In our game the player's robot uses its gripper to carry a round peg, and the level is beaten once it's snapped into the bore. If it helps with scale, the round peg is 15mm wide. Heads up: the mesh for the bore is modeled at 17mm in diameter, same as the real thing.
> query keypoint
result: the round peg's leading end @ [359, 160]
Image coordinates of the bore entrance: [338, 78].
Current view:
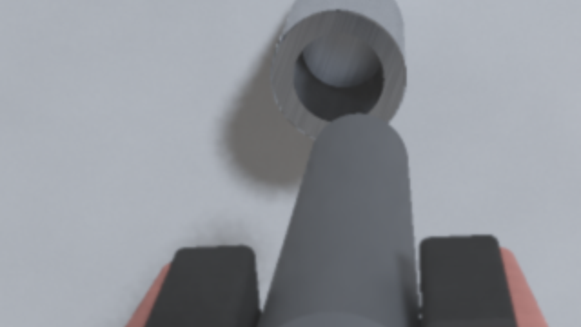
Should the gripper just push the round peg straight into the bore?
No. Swing the round peg's rear end 6° toward the bottom of the picture, pivoting on its tip. Shift the round peg 4.7 mm to the left and 1.7 mm toward the top of the picture. Then guide it straight in.
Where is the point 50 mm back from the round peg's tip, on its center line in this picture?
[349, 249]
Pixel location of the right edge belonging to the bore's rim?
[384, 78]
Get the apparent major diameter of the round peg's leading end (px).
74 px
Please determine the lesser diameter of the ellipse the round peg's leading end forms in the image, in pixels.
72 px
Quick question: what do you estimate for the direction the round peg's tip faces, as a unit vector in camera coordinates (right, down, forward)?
[-0.03, -0.31, 0.95]
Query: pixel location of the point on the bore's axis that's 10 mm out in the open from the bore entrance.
[336, 92]
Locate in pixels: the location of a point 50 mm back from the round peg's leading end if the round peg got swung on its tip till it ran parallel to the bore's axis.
[350, 291]
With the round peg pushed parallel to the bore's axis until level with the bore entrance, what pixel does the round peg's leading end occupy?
[364, 87]
